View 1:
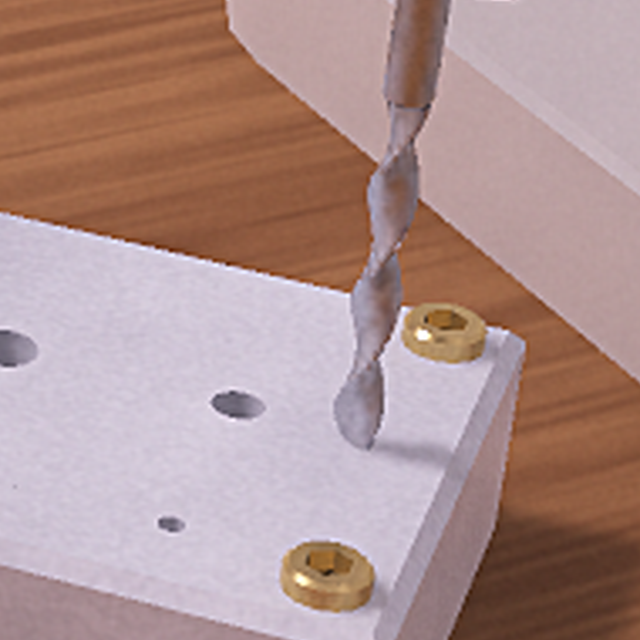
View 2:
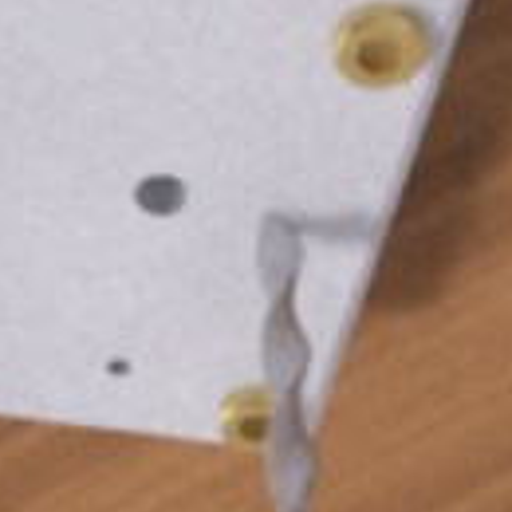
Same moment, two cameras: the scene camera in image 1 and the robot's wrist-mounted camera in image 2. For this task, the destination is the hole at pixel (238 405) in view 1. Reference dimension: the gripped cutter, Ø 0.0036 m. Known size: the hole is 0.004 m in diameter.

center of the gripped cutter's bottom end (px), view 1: [354, 436]
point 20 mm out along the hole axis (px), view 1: [271, 161]
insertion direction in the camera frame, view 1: [-0.07, 0.90, 0.43]
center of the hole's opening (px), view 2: [161, 195]
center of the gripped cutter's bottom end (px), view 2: [279, 225]
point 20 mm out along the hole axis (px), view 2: [159, 400]
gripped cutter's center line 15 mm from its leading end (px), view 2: [287, 388]
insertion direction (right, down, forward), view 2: [-0.03, -0.72, 0.70]
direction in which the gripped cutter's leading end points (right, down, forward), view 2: [-0.04, -0.78, 0.63]
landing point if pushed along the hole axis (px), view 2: [279, 222]
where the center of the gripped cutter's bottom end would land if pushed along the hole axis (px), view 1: [353, 440]
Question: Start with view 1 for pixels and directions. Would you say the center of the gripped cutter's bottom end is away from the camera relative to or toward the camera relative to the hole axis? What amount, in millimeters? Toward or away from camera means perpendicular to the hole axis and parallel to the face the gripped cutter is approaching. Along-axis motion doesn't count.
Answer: 2.5 mm toward
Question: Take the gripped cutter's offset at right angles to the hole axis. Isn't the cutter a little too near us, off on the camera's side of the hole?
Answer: Yes
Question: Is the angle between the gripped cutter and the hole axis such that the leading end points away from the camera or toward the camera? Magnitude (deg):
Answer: 5° away
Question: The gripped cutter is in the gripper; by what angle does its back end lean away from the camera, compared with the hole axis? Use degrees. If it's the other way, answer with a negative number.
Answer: -5
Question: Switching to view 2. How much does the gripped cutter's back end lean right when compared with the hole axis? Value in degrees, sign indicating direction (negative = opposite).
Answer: 0
